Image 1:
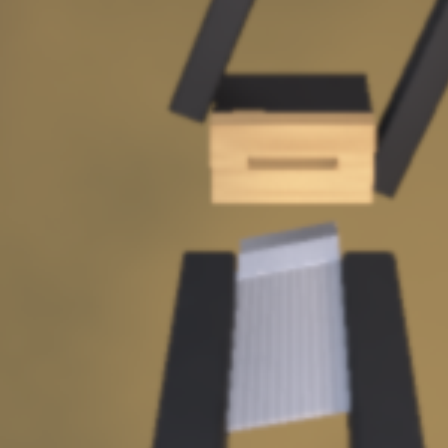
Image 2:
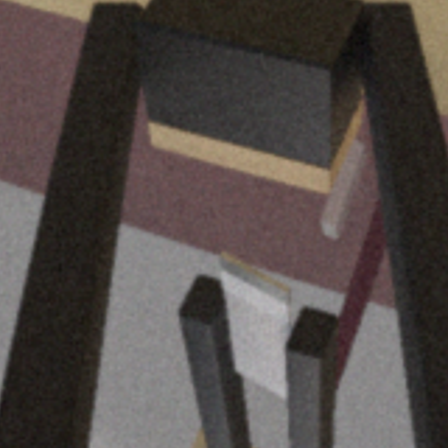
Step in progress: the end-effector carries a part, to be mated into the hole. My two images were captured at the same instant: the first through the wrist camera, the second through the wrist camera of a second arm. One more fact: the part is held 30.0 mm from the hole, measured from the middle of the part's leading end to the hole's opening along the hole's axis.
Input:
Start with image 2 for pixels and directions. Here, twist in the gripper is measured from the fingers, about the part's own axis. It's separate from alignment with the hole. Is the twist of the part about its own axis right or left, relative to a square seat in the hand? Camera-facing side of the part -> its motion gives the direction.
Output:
left

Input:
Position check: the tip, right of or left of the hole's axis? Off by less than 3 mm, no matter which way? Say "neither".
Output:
neither

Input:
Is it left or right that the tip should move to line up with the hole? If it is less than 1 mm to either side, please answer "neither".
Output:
right

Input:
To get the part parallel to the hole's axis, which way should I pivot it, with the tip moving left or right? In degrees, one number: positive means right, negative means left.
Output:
0

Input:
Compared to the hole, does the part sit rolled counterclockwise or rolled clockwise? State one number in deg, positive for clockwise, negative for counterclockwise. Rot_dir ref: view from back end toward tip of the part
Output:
-13

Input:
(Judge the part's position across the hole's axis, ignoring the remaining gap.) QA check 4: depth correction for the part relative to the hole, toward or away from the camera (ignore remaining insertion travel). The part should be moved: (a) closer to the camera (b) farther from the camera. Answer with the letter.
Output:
b

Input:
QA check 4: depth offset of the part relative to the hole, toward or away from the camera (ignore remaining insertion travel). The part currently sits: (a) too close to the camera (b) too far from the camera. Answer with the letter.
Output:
a

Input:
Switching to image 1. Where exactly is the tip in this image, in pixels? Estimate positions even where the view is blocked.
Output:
[289, 233]

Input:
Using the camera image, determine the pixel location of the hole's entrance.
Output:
[292, 164]

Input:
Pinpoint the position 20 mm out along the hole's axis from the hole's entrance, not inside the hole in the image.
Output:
[292, 223]

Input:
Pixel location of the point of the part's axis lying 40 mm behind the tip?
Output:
[288, 418]

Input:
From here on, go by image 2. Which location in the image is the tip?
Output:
[254, 271]

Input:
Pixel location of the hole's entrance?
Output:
[257, 134]

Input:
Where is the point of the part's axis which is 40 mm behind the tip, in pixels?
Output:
[264, 384]

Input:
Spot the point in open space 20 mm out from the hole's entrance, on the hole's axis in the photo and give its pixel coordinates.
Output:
[263, 218]

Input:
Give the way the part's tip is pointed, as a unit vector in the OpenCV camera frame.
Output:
[-0.05, -0.76, -0.65]

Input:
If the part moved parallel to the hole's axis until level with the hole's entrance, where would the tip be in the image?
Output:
[244, 152]

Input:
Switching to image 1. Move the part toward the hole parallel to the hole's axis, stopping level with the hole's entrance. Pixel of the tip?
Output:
[289, 142]

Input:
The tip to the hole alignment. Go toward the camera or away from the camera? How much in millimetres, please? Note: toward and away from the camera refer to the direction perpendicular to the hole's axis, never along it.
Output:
away, 4.1 mm

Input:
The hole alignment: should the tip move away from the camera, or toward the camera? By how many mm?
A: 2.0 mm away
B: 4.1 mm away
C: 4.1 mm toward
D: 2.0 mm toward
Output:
B
